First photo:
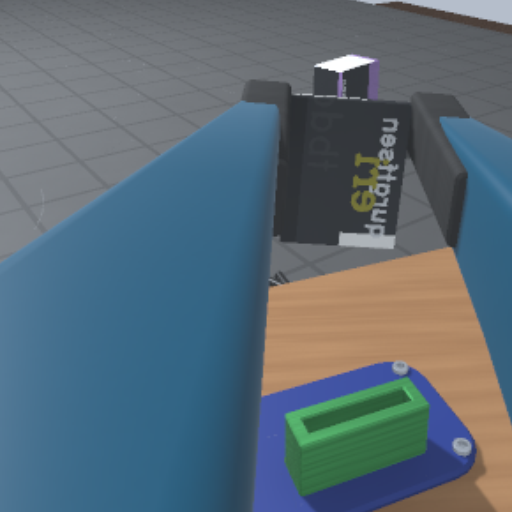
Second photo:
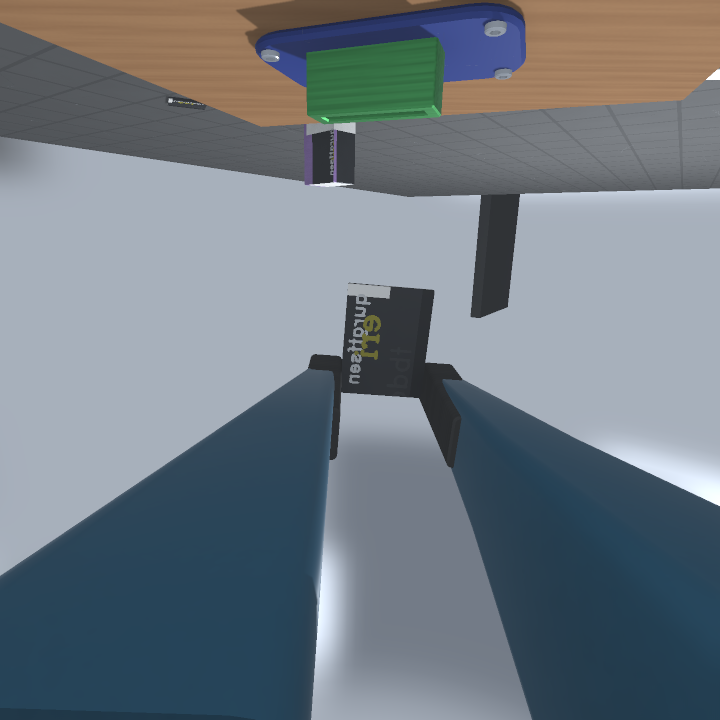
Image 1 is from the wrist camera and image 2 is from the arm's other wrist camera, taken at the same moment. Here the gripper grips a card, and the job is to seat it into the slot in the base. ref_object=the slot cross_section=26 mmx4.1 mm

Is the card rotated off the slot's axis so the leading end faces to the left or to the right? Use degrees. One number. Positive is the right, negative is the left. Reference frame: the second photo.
4

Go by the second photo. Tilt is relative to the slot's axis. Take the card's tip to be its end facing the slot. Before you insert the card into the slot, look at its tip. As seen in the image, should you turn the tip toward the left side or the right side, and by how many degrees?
The left side, 4 degrees

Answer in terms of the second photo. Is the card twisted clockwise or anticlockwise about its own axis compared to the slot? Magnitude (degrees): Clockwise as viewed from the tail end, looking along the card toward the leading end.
22° clockwise

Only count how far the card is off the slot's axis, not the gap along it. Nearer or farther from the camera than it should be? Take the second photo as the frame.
farther

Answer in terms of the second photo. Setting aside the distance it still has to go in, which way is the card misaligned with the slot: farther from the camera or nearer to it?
Farther
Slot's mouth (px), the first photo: (358, 408)
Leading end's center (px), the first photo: (336, 243)
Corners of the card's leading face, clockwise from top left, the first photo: (279, 237), (392, 244), (393, 249), (279, 242)
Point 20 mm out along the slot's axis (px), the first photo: (361, 334)
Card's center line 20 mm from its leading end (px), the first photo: (345, 155)
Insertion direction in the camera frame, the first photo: [-0.02, 0.96, 0.29]
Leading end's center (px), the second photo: (391, 286)
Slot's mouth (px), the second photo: (373, 116)
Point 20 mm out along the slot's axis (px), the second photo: (371, 201)
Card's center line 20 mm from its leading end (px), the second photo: (384, 355)
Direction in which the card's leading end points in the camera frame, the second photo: [0.09, -0.96, -0.28]
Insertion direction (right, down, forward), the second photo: [0.02, -0.96, -0.27]
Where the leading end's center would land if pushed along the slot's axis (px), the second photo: (397, 117)
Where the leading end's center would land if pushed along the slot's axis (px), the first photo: (331, 407)

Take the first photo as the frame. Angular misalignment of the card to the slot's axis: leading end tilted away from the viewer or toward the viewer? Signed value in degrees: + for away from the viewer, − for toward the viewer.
-1
